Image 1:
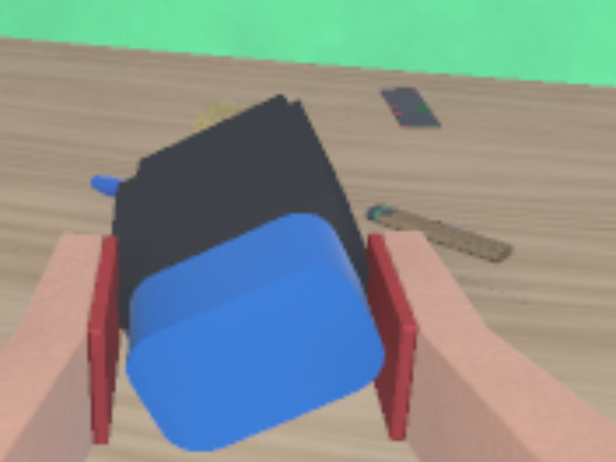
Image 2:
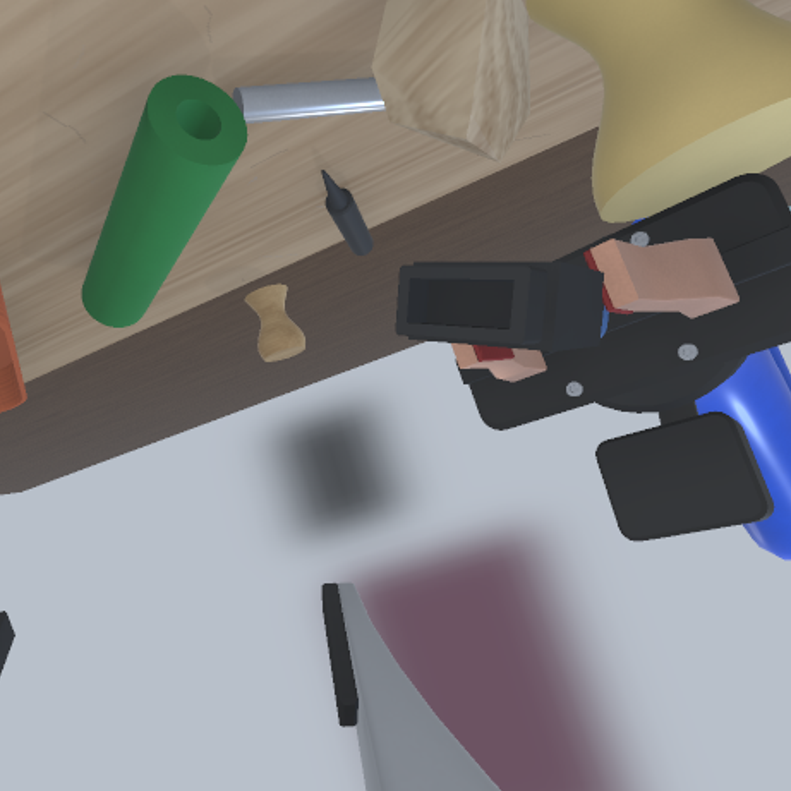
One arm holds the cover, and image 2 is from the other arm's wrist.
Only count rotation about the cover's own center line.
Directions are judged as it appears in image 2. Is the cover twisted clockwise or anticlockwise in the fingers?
clockwise
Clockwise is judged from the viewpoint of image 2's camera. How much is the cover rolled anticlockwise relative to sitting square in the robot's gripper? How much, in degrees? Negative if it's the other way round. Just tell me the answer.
-26
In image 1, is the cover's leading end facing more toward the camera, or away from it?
away
